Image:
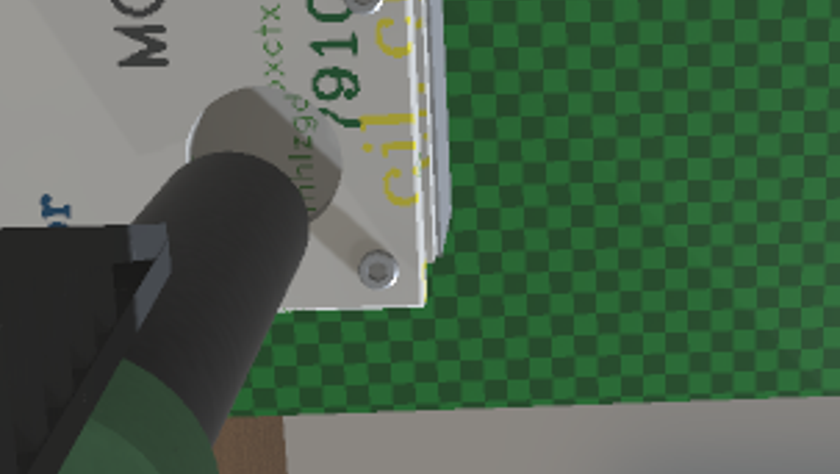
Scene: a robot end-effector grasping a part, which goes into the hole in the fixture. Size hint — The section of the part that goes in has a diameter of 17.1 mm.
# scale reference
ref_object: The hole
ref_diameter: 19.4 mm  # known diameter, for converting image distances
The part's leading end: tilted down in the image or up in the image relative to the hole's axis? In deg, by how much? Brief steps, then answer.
Leading end at [232, 225]
50 mm back along its center line: [133, 378]
If it were straight, that would be at [133, 378]
The difference has a component of 0.2 px up in the image
At about 11.05 px/mm, that's 0.2 / 11.05 = 0.0 mm
Its tail end leans asin(0.0 / 50) = 0° that way
Answer: 0°
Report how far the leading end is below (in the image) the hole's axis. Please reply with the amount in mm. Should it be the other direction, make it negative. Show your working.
Leading end at [232, 225], hole at [264, 161]
Gap along the axis ≈ 27.8 mm
Pushed straight in, it lands at [269, 168]
Its miss has a component of 6.4 px down in the image
Scale that way ≈ 7.73 px/mm
Offset = 6.4 / 7.73 = 0.8 mm
Answer: 0.8
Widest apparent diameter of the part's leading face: 157 px
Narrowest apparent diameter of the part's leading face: 145 px
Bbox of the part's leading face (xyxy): [153, 152, 309, 298]
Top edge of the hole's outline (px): [259, 86]
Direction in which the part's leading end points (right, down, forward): [-0.09, -0.25, 0.96]
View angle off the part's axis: 18°
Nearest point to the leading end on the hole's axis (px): [225, 218]
